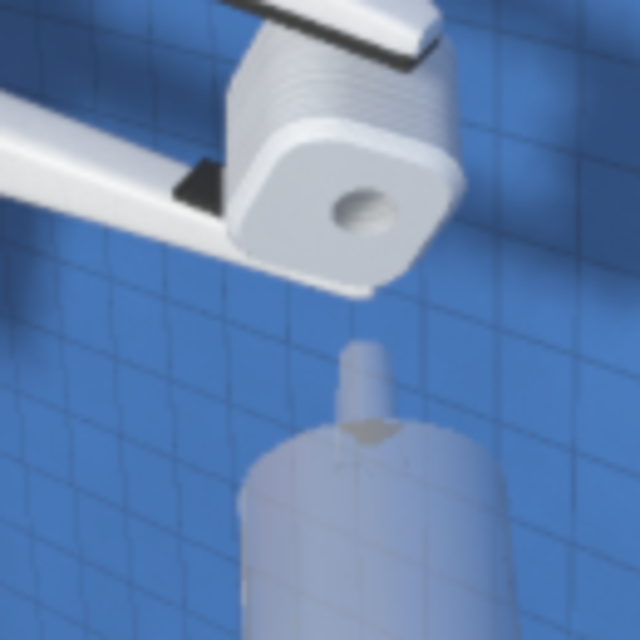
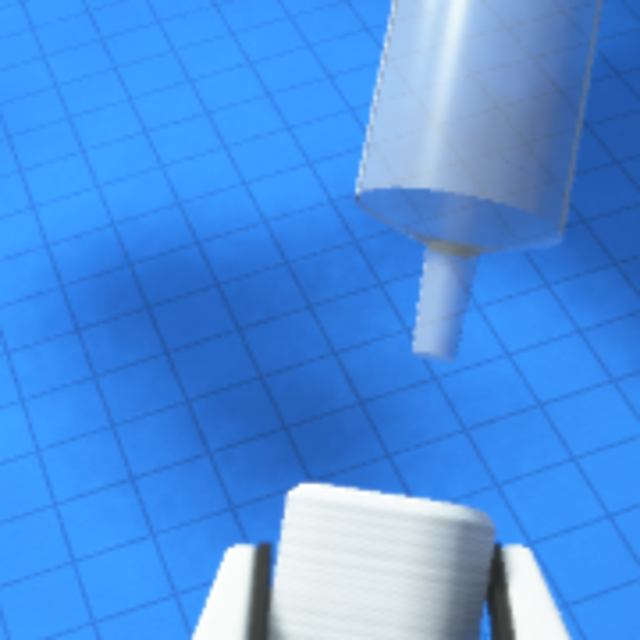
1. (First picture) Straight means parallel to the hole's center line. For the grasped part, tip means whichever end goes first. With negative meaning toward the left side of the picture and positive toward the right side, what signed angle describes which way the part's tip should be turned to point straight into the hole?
+2°
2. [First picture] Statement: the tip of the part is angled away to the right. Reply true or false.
false
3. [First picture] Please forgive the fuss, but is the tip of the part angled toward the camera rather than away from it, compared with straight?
Yes
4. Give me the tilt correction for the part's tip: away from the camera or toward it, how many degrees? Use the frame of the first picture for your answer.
Away from the camera, 2°
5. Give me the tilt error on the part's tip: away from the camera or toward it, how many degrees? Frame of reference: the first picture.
Toward the camera, 2°
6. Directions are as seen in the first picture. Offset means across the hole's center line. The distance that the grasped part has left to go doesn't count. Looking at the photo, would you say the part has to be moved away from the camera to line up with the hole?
No
